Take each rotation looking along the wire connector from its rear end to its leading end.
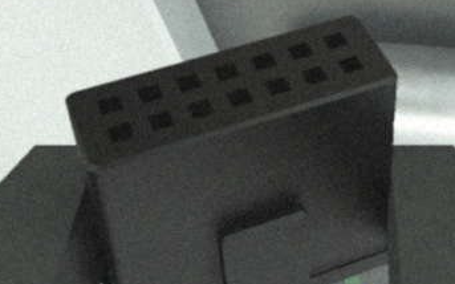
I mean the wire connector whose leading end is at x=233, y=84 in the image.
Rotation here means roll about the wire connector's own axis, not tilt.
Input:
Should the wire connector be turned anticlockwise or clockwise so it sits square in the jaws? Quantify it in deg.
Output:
23 deg anticlockwise

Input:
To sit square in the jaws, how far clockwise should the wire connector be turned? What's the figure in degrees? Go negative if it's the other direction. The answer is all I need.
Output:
-23
